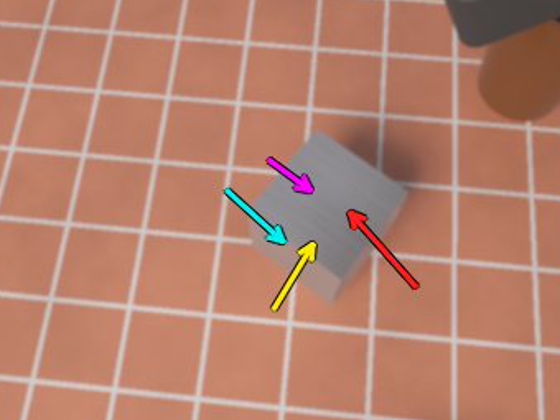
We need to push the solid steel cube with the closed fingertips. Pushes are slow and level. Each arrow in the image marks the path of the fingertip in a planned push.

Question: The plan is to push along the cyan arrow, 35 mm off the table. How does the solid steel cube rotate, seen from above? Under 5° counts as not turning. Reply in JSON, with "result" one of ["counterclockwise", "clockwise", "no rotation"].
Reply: {"result": "counterclockwise"}
